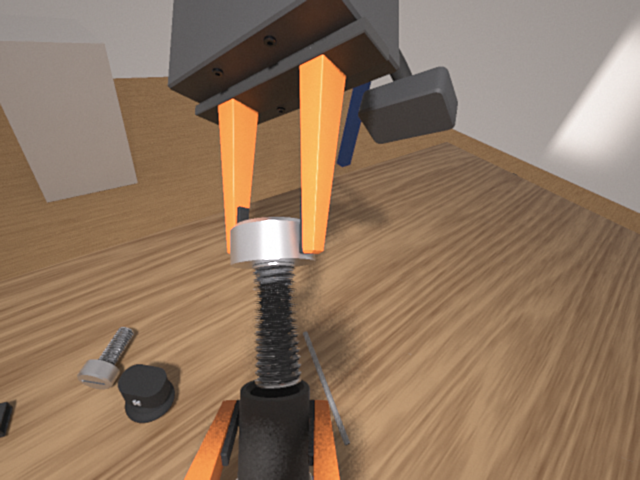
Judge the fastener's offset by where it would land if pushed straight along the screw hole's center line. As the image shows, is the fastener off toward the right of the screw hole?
Yes
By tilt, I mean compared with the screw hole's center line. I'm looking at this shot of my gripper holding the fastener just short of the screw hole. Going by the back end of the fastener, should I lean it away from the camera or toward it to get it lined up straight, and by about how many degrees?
Toward the camera, 5°
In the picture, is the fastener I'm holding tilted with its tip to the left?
No
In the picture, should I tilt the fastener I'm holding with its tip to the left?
Yes
